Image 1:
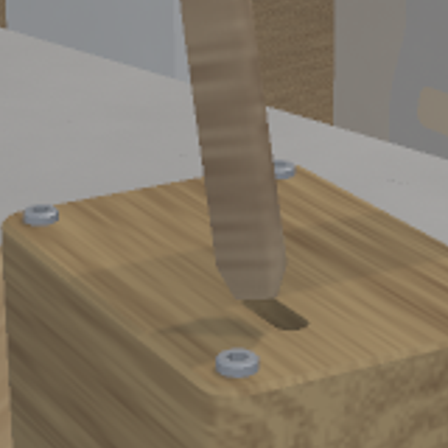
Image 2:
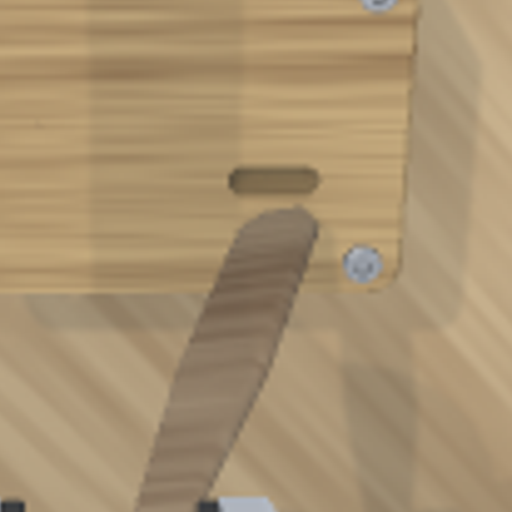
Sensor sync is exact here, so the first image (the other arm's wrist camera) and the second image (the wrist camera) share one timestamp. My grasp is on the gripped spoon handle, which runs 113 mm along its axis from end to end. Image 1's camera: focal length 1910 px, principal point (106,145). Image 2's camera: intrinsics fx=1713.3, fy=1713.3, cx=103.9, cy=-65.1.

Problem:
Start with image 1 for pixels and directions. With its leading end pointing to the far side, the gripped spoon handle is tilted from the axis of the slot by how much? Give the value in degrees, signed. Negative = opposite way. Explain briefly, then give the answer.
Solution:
If it were straight, the gripped spoon handle would be seen about 67° from end-on
It's seen about 82° from end-on
Its back end leans 82 - 67 = 15° to the far side, so its leading end points to the near side
Answer: -15
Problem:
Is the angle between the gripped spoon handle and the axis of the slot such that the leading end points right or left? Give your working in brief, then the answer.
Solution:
Leading end at (255,297)
30 mm back along its center line: (222,52)
If it were straight, that would be at (253,58)
The difference has a component of 32.4 px left
At about 8.47 px/mm, that's 32.4 / 8.47 = 3.8 mm
Its back end leans asin(3.8 / 30) = 7° that way, so its leading end points right
Answer: Right
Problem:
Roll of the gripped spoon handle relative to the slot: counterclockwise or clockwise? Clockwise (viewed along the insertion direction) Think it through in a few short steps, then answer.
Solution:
Across its leading end, its midline runs from (237,297) to (275,297)
Matched to the slot, that would run from (243,295) to (268,299)
So it's rolled about 18° counterclockwise
Answer: Counterclockwise
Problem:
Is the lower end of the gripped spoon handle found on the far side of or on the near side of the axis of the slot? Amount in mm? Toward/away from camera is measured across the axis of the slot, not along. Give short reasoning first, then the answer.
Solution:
Image 1: leading end at (255,297), slot at (274,312)
Image 2: leading end at (284,216), slot at (273,181)
Let g be the gap along the axis, d the offset away from image 1's camera, and s the offset to the right in image 1
s ≈ -2.3 mm
In image 1 it looks 1.8 mm out along the axis: 0.92 g + 0.39 d = 1.8
In image 2 it looks 4.6 mm out along the axis: 0.48 g - 0.58 d - 0.66 s = 4.6
Solving: g = 3.1 mm, d = -2.7 mm
Answer: 2.7 mm to the near side
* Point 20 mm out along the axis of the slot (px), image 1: (274,158)
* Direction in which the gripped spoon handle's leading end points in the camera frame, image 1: [0.14, 0.99, 0.05]
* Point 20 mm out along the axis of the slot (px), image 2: (289,262)
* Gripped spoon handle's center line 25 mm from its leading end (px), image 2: (243,317)
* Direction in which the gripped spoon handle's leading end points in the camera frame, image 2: [0.28, -0.32, 0.91]
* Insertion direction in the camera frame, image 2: [0.00, -0.34, 0.94]
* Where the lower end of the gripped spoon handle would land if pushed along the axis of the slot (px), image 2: (281,204)
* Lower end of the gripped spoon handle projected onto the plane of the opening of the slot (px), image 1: (256,321)
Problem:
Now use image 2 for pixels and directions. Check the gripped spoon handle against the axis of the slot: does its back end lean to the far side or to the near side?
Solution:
Near side
